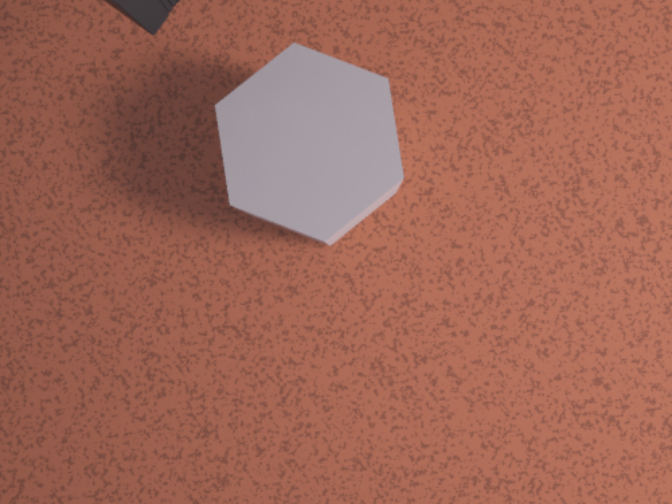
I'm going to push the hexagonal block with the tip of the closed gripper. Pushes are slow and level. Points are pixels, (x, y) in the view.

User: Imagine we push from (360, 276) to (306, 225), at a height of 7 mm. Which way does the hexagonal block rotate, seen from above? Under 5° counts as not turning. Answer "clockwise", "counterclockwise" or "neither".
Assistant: clockwise
